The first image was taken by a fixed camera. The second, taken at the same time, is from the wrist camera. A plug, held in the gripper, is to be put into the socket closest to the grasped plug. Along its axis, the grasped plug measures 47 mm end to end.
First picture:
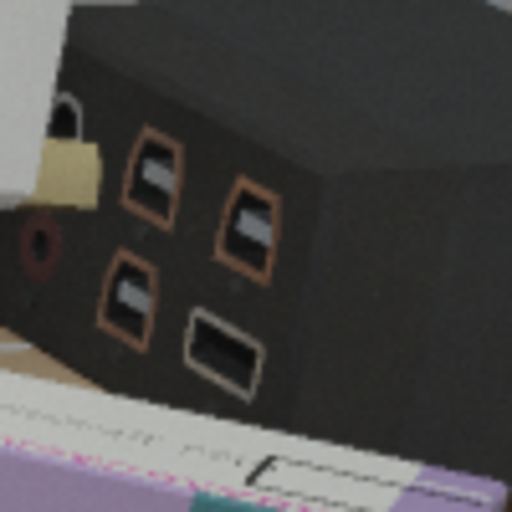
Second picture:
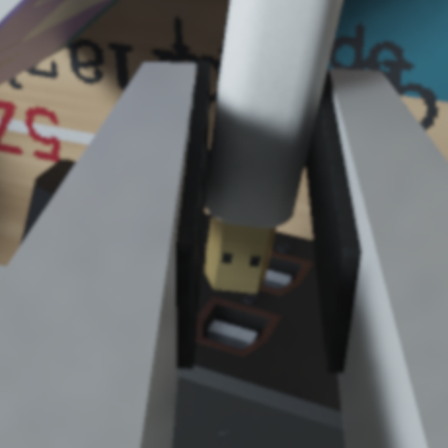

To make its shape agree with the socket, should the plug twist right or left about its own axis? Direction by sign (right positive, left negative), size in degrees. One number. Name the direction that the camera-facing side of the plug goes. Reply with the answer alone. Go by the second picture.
-22
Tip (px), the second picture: x=235, y=273
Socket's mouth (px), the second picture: x=232, y=326
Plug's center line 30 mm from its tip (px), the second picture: x=271, y=76
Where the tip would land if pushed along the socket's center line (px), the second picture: x=232, y=326
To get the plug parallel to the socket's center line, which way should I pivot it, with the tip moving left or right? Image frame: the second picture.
Right
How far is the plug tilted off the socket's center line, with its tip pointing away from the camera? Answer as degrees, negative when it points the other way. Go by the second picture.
+7
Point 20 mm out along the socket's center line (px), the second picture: x=239, y=202
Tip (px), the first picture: x=84, y=178
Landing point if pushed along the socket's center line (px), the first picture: x=154, y=176
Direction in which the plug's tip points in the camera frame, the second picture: [-0.15, 0.80, 0.58]
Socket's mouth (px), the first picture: x=154, y=176
